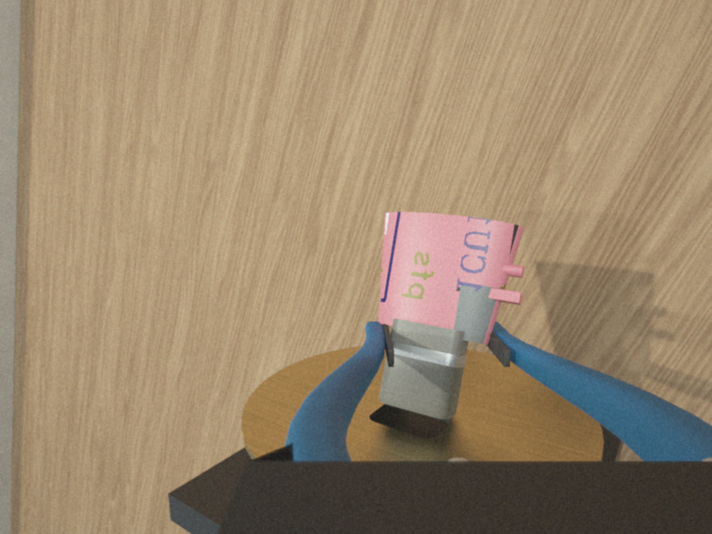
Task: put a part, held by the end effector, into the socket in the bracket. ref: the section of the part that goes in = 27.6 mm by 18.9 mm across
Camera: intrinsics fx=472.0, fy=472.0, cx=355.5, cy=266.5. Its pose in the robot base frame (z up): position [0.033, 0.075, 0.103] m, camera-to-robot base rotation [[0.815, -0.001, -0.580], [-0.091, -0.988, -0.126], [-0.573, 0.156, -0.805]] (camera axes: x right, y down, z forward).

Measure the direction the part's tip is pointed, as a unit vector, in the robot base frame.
[-0.10, -0.93, 0.35]

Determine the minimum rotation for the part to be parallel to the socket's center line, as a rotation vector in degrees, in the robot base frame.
[20, -2, 0]

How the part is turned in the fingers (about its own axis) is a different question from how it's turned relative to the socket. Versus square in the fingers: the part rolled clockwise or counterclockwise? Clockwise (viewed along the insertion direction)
clockwise

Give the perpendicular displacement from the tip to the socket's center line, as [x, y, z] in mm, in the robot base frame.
[-2.0, 0.2, 2.2]

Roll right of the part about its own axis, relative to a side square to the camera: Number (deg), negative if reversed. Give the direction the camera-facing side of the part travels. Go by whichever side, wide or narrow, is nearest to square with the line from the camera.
-14

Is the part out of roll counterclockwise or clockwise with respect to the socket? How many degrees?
counterclockwise, 10 deg

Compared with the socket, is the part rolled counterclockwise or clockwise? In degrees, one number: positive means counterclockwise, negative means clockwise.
10

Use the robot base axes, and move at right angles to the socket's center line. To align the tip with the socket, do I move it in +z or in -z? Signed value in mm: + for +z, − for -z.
2.2

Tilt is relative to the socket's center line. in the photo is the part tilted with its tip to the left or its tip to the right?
left

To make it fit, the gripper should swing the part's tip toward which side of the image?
Right

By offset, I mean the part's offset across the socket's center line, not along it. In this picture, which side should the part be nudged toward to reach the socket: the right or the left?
It should be nudged toward the left.

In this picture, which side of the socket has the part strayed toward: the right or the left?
It has strayed toward the right.

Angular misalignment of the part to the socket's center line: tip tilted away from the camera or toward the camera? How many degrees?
toward, 18 deg

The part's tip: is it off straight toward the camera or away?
Toward, by 18°.

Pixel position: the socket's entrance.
(409, 418)

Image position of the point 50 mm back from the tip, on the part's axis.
(440, 278)

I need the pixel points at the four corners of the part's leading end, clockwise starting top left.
(376, 401), (392, 397), (455, 414), (445, 420)

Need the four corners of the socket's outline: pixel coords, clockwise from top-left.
(364, 418), (390, 399), (454, 418), (431, 441)

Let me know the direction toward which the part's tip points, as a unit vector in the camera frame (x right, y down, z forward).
[-0.19, 0.98, -0.10]

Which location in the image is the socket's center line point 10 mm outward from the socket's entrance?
(409, 393)

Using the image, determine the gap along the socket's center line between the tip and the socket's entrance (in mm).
3.8 mm

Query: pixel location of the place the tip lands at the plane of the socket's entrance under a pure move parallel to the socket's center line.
(416, 417)

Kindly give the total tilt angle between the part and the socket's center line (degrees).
20 deg
